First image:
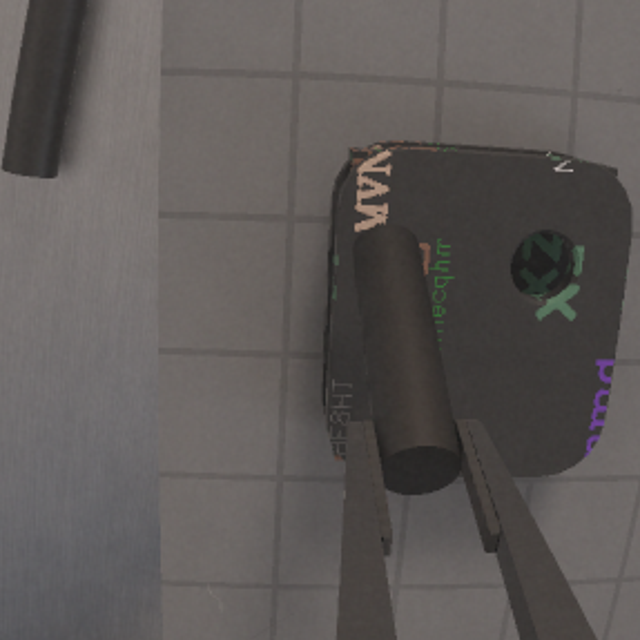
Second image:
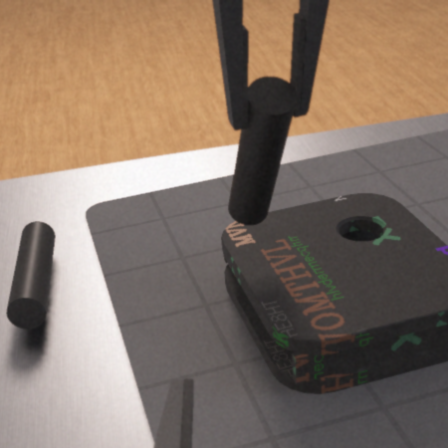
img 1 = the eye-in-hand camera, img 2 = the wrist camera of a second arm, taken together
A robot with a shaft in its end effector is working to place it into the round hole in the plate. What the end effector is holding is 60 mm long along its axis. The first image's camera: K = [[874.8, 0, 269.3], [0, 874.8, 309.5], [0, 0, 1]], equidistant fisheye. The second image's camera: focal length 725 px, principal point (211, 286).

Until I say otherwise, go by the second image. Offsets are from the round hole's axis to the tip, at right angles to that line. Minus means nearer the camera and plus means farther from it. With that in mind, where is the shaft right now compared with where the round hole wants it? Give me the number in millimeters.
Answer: -10.6 mm

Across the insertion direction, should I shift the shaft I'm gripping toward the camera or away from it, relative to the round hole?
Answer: I should shift it away from the camera.

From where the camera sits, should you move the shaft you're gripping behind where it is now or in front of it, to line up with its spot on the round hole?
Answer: Behind

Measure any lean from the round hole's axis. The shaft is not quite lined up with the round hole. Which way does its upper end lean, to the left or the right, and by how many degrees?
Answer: To the right, 11°

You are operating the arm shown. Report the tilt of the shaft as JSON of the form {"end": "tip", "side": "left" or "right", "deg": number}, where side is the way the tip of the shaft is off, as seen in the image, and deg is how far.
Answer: {"end": "tip", "side": "left", "deg": 11}

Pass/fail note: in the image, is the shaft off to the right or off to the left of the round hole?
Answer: Off to the left

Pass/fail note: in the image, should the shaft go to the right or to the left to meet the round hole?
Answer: To the right

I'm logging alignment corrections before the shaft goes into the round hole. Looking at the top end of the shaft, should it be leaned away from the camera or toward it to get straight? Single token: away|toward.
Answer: away

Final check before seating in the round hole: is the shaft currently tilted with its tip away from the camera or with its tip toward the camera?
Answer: It is tilted with its tip 27° away from the camera.

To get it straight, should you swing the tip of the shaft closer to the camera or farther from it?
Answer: closer
